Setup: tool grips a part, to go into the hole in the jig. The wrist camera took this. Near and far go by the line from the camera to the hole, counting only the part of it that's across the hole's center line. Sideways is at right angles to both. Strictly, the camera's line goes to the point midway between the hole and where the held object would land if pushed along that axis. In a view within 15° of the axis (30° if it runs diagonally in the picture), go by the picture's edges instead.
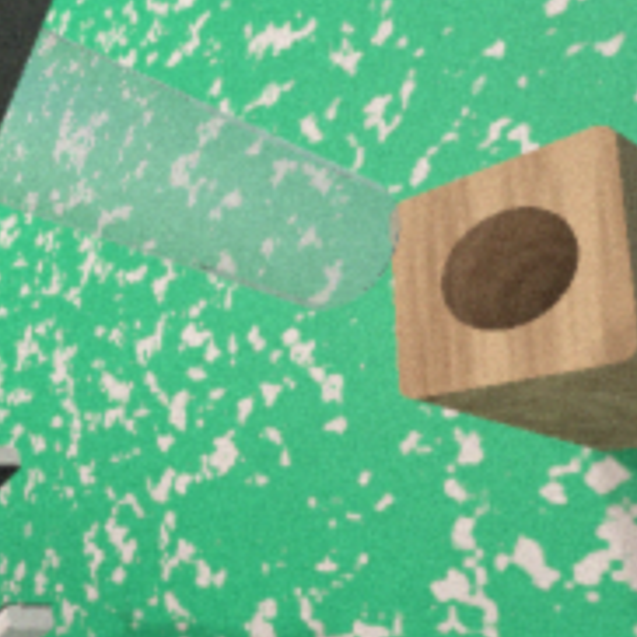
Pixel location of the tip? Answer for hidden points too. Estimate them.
(339, 246)
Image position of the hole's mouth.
(505, 269)
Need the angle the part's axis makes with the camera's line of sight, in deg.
40.6 degrees
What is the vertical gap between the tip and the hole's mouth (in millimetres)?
40.2 mm
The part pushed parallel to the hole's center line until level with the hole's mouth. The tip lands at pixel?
(469, 296)
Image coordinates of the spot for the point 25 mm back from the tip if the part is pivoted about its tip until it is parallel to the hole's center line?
(240, 207)
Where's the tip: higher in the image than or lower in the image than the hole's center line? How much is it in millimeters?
lower, 7.0 mm
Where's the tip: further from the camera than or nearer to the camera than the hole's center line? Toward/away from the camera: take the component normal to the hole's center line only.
further
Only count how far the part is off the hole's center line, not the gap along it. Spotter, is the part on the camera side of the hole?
No
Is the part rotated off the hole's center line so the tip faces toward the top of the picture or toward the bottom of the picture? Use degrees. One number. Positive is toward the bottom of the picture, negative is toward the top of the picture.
0.3
